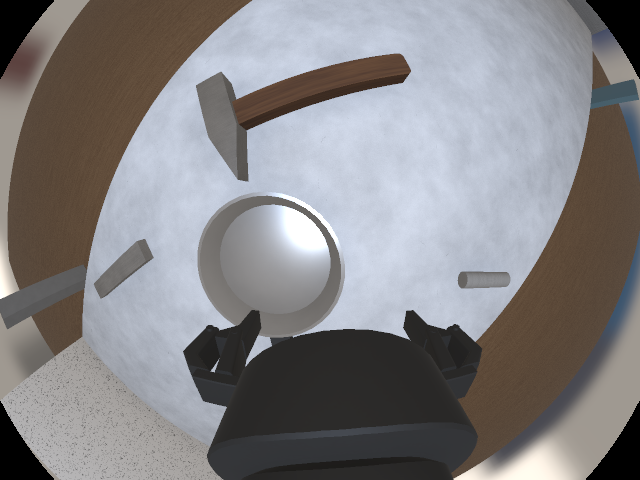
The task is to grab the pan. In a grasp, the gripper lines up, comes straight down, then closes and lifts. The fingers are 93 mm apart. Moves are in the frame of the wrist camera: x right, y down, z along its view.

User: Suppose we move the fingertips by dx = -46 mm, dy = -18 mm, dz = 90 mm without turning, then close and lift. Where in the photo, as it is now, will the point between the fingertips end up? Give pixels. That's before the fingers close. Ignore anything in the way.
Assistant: [282, 272]

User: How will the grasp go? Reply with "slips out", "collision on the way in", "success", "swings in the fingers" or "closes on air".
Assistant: collision on the way in

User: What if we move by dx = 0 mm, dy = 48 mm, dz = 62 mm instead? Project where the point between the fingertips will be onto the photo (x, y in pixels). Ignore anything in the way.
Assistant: [329, 345]

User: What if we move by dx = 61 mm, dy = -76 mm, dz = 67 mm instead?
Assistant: [394, 213]

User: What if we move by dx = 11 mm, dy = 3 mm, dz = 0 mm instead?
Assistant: [350, 326]

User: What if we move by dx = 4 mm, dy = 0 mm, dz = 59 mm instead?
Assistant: [334, 298]

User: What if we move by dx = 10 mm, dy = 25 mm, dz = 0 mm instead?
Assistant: [348, 356]

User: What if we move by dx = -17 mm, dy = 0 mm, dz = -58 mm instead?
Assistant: [298, 374]

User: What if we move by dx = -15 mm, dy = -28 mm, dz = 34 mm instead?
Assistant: [310, 270]

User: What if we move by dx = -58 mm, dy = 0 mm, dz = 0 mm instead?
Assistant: [243, 319]
